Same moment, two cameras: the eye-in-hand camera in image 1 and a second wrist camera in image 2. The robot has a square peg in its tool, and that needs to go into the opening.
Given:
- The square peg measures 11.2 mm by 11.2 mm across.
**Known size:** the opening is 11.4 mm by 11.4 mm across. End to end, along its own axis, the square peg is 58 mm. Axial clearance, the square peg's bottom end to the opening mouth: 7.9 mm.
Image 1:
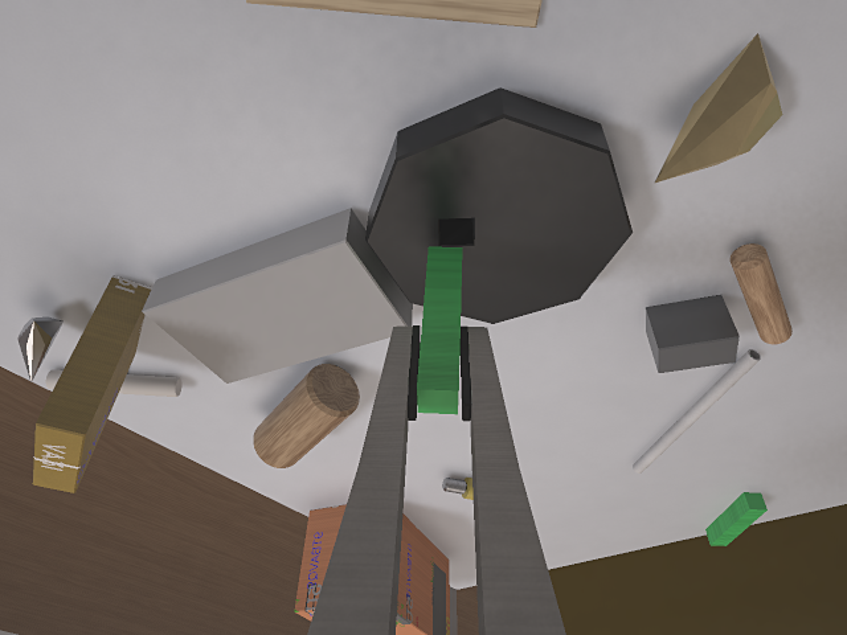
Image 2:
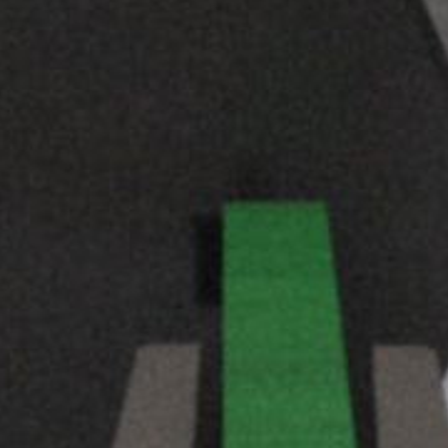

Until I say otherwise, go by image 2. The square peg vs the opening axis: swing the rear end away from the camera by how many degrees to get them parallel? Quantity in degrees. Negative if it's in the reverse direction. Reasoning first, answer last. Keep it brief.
If it were straight, the square peg would be seen about 24° from end-on
It's seen about 24° from end-on
Its rear end leans 24 - 24 = 0°
Answer: 0

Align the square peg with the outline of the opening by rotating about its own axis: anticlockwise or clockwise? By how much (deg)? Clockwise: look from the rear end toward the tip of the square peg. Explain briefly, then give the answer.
Across its tip, its midline runs from (224,249) to (324,248)
Matched to the opening, that would run from (224,251) to (324,247)
So it's rolled about 2° clockwise
Answer: Anticlockwise, 2°

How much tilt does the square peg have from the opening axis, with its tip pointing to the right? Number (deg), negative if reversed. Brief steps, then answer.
Tip at (274,249)
30 mm back along its center line: (281,375)
If it were straight, that would be at (268,372)
The difference has a component of 12.9 px to the right
At about 10.25 px/mm, that's 12.9 / 10.25 = 1.3 mm
Its rear end leans asin(1.3 / 30) = 2° that way, so its tip points to the left
Answer: -2

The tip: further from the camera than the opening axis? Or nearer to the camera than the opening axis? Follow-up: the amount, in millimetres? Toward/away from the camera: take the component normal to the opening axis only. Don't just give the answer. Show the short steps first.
Image 2: tip at (274,249), opening at (243,262)
Image 1: tip at (445,259), opening at (456,232)
Let g be the gap along the axis, d the offset away from image 2's camera, and s the offset to the right in image 2
s ≈ 3.5 mm
In image 2 it looks -1.8 mm out along the axis: 0.41 g + 0.91 d - 0.02 s = -1.8
In image 1 it looks 8.9 mm out along the axis: 0.64 g - 0.76 d - 0.08 s = 8.9
Solving: g = 7.9 mm, d = -5.4 mm
Answer: Nearer, 5.4 mm

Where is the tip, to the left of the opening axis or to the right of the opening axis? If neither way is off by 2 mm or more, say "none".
Right

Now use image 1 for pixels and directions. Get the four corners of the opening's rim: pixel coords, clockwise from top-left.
(439,219), (473,218), (473,245), (440,245)

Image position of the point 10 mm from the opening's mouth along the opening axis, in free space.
(457,252)

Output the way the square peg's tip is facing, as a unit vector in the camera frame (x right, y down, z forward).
[0.06, -0.74, 0.68]

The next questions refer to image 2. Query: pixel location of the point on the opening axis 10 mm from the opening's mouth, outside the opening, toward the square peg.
(240,298)

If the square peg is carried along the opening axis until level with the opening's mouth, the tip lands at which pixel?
(275,222)

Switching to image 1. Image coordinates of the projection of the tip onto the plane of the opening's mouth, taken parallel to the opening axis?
(445,244)

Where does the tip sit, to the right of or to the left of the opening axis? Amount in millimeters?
Left, 4.0 mm
